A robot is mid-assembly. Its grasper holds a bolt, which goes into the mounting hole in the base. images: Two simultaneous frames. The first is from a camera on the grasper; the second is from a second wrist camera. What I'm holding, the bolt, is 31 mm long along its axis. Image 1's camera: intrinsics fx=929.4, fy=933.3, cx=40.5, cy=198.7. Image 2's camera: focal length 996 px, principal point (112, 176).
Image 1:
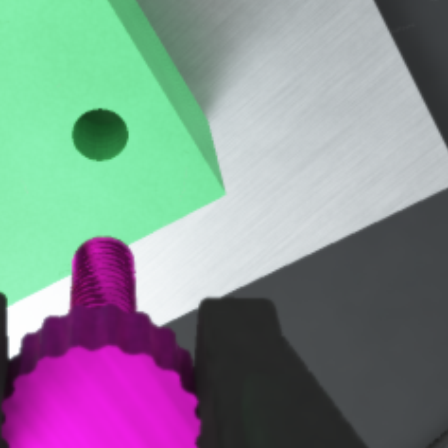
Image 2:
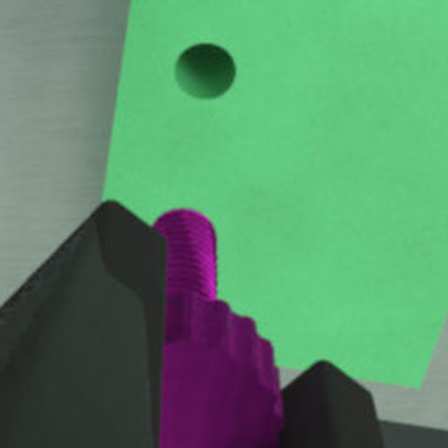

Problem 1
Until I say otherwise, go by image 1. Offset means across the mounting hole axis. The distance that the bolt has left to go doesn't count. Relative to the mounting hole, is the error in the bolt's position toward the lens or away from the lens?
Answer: Toward the lens
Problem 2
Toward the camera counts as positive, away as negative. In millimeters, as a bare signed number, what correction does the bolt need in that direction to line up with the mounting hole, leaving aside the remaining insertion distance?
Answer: -2.0
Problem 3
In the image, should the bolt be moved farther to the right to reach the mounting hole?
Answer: No
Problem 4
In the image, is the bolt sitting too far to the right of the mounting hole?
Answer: Yes
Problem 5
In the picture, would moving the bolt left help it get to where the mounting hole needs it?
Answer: Yes
